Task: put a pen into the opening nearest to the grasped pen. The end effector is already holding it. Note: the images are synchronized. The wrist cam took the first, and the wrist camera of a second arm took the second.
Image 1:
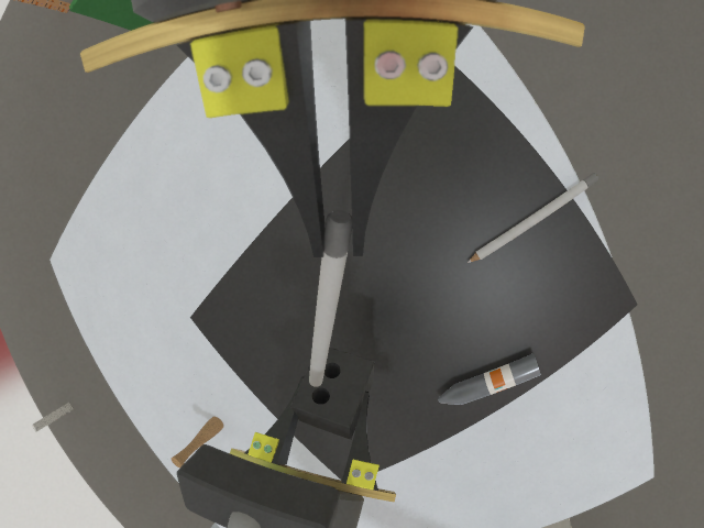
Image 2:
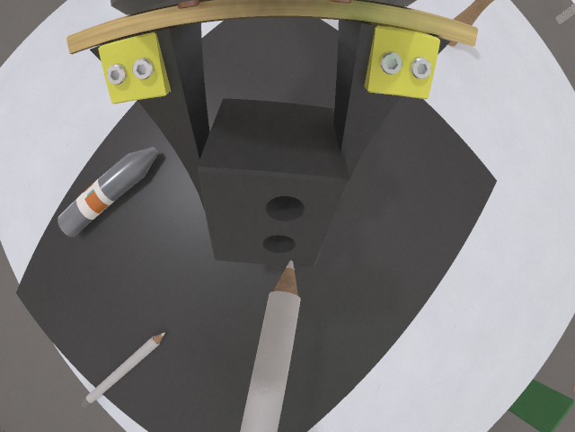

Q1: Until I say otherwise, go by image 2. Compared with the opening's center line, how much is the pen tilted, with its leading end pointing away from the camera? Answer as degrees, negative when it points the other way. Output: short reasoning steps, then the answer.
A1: If it were straight, the pen would be seen about 61° from end-on
It's seen about 64° from end-on
Its back end leans 64 - 61 = 3° away from the camera, so its leading end points towards the camera
So: -3

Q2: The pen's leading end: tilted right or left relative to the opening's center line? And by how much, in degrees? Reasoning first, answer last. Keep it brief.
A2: Leading end at (291,261)
30 mm back along its center line: (269,376)
If it were straight, that would be at (290,377)
The difference has a component of 21.3 px left
At about 4.51 px/mm, that's 21.3 / 4.51 = 4.7 mm
Its back end leans asin(4.7 / 30) = 9° that way, so its leading end points right
So: 9° right

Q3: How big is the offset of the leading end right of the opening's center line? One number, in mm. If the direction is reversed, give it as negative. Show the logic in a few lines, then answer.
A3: Leading end at (291,261), opening at (285,209)
Gap along the axis ≈ 17.9 mm
Pushed straight in, it lands at (291,208)
Its miss has a component of 6.1 px right
Scale that way ≈ 3.32 px/mm
Offset = 6.1 / 3.32 = 1.8 mm
So: 1.8
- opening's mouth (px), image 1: (320,395)
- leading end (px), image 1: (314,386)
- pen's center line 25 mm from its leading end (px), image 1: (317,370)
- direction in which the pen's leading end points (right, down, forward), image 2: [0.17, -0.80, 0.57]
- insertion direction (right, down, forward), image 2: [0.01, -0.78, 0.62]
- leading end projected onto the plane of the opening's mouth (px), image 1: (318,395)

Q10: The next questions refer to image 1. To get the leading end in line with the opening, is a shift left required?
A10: no
